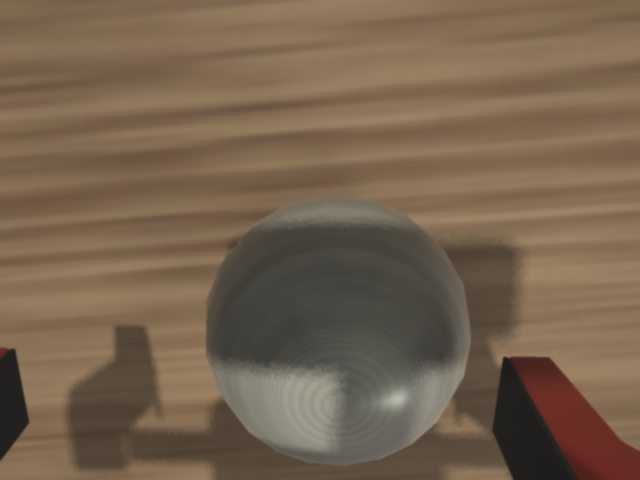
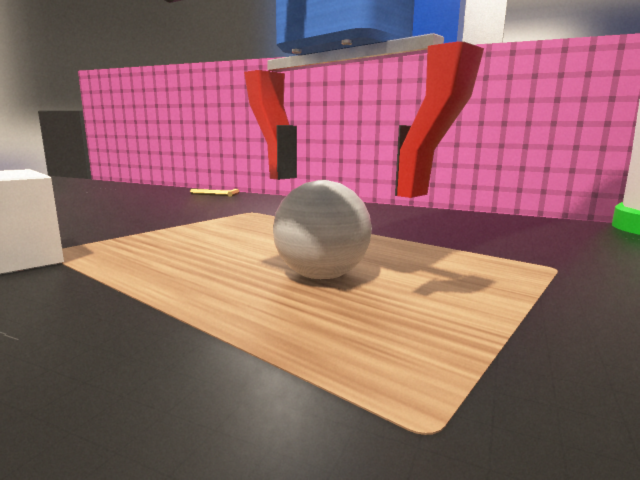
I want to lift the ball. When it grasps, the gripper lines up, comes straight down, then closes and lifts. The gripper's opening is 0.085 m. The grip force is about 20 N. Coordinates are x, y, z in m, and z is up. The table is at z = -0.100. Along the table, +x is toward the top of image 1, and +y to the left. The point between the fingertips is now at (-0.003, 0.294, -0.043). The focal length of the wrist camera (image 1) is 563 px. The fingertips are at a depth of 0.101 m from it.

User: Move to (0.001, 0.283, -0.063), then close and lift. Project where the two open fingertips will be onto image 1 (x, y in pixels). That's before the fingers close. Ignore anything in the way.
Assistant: (117, 314) and (519, 321)

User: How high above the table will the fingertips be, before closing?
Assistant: 0.037 m

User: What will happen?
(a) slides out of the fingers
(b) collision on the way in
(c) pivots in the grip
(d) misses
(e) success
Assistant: e
